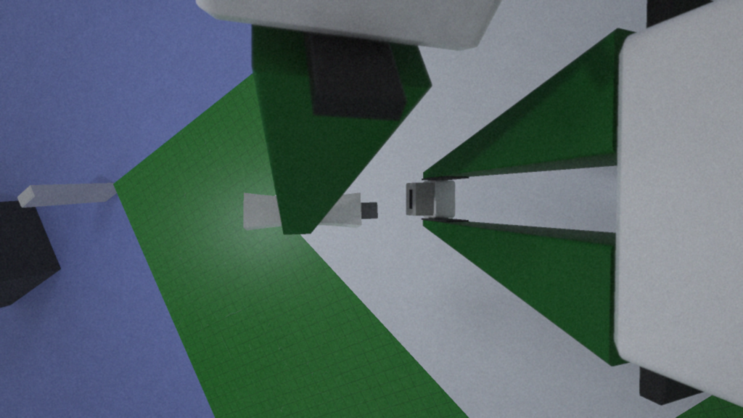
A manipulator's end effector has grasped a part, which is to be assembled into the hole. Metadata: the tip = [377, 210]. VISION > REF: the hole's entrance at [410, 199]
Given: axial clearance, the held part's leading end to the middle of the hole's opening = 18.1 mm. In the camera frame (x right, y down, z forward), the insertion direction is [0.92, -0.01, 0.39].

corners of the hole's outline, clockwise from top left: [409, 190], [412, 189], [412, 208], [409, 208]
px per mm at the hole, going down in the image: 1.9
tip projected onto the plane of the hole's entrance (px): [407, 210]
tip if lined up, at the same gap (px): [380, 199]
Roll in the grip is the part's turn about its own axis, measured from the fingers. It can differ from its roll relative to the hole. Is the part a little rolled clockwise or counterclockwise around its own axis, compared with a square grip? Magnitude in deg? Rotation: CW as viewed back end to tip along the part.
Unclear from this view: somewhere between 43 deg clockwise and 14 deg clockwise. I'd look again from closer, or from another side.
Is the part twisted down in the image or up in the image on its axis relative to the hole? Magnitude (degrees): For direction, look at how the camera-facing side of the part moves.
Can't tell exactly from this view: probably between 35 deg up and 6 deg up. I'd look again from closer, or from another side.
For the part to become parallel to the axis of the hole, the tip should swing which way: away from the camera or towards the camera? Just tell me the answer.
away
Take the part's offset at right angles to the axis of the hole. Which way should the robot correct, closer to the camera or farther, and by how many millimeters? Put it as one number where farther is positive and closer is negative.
-3.5 mm
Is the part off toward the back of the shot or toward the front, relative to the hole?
Toward the back
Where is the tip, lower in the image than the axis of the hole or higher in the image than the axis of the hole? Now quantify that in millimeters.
lower, 5.9 mm
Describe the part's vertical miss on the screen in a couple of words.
Too far down
